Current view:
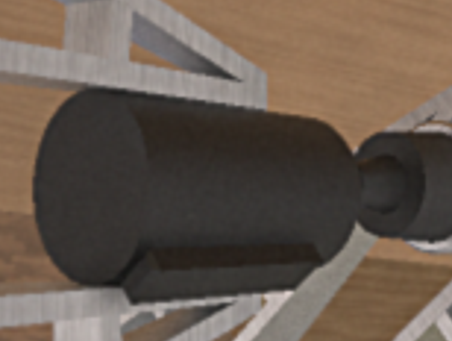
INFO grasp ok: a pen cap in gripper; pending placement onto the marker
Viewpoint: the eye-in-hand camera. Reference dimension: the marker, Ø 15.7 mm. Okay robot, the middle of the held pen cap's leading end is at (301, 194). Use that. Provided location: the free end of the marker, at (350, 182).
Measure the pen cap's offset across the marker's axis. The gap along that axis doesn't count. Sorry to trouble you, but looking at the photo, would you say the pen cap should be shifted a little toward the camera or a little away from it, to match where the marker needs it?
away

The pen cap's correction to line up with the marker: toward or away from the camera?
Away

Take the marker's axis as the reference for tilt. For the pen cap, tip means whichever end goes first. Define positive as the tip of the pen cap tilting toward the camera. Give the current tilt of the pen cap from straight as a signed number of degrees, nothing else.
-7.6

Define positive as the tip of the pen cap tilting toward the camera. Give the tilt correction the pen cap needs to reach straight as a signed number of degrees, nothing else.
7.6

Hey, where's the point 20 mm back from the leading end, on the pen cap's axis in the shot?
(180, 190)

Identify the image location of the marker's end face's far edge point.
(337, 181)

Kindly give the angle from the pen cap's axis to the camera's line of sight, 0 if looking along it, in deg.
39.5

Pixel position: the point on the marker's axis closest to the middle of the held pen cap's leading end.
(295, 178)

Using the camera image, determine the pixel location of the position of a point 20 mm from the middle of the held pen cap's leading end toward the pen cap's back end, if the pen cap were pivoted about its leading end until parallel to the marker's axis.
(164, 187)

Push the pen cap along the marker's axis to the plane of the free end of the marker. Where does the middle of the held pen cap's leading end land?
(356, 196)

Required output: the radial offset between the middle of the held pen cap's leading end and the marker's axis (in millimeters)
2.1
